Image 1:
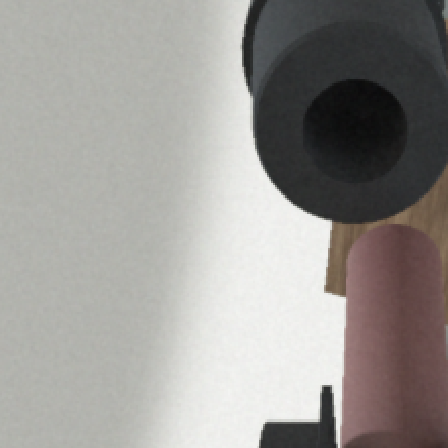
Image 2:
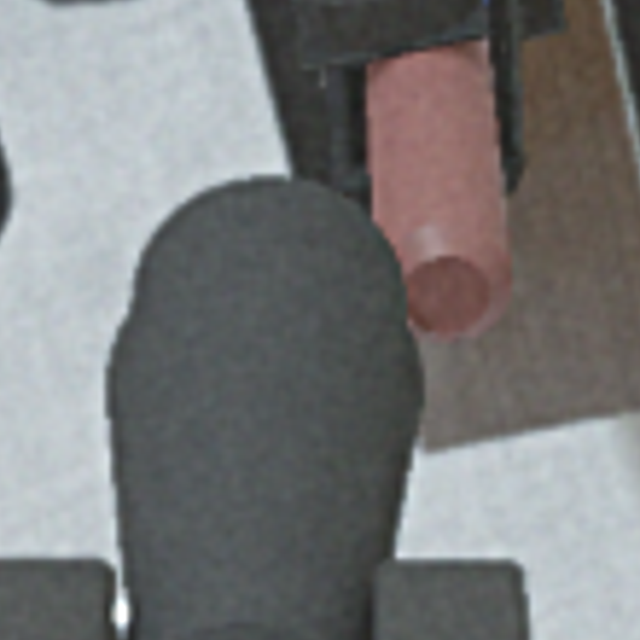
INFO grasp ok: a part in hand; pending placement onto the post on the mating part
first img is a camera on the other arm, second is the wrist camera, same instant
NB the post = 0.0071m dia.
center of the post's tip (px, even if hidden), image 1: (394, 256)
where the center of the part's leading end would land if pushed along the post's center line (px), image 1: (355, 144)
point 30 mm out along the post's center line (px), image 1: (392, 68)
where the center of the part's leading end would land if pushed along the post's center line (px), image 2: (268, 286)
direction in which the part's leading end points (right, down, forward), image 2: [0.01, -0.37, 0.93]

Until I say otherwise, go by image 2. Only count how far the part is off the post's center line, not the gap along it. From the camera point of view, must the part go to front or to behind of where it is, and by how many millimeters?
To behind, 0.9 mm
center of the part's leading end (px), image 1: (355, 133)

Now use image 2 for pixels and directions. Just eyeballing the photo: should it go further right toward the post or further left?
It should go further right.
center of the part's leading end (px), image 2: (268, 300)

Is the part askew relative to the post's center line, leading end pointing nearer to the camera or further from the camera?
further
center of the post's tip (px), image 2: (446, 295)
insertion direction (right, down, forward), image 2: [-0.01, -0.45, 0.89]
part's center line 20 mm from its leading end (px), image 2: (260, 479)
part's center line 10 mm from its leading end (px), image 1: (346, 65)

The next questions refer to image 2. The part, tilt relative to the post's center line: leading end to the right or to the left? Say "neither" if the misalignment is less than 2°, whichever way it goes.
neither

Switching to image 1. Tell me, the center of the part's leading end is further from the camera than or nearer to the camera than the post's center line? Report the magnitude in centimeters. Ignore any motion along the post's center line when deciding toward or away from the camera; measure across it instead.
0.86 cm nearer

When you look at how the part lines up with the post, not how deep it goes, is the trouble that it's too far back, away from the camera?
No
